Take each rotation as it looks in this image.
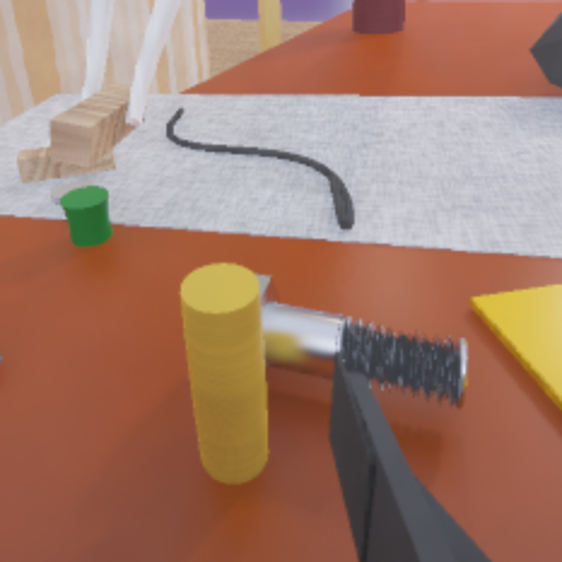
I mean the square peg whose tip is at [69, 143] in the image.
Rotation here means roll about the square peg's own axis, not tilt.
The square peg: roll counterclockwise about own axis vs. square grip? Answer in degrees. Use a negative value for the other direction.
-10.1
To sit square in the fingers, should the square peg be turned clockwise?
No
